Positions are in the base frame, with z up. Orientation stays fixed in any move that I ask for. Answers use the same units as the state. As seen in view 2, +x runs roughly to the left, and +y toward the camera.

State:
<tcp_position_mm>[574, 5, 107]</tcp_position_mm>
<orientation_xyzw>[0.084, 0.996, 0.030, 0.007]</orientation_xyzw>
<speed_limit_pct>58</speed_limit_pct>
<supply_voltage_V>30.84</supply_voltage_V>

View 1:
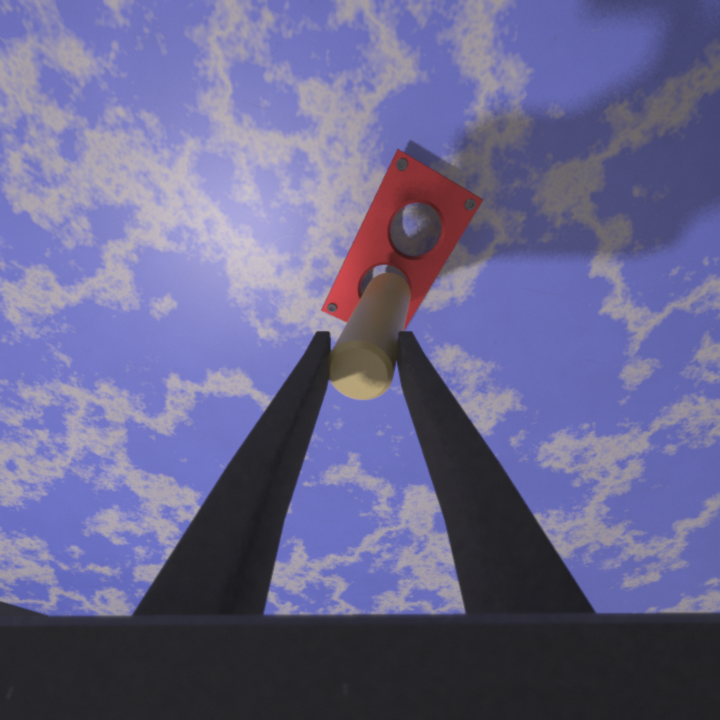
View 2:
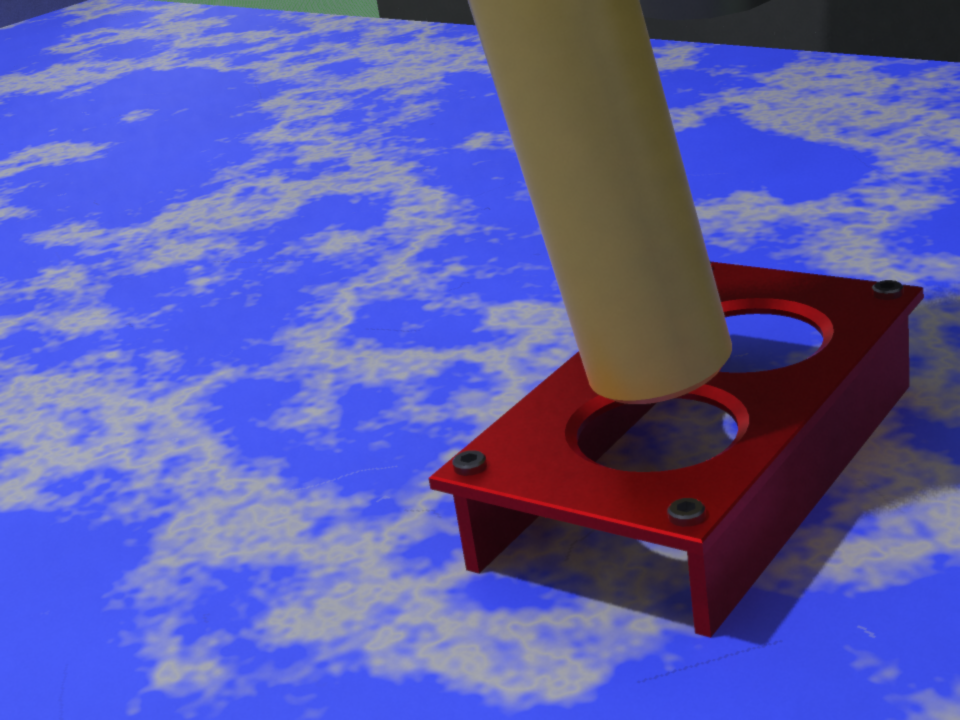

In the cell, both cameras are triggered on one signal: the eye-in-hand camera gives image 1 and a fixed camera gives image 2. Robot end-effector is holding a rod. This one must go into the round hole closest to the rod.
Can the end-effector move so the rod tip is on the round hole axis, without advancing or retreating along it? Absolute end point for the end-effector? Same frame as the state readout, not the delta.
[576, 5, 107]
